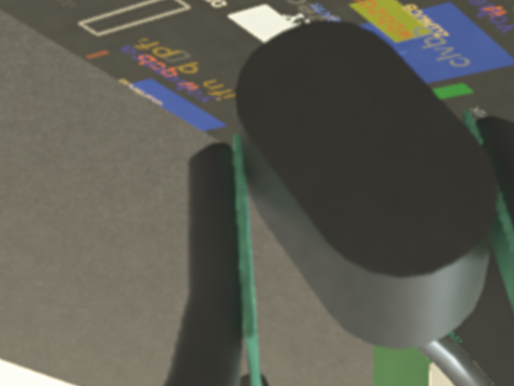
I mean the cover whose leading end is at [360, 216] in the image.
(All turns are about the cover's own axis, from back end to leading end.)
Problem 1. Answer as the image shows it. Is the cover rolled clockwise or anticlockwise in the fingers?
anticlockwise
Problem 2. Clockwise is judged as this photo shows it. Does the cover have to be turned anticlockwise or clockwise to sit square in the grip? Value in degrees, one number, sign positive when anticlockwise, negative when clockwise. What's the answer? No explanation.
-29
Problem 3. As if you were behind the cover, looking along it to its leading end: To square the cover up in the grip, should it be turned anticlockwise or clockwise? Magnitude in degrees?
29 degrees clockwise
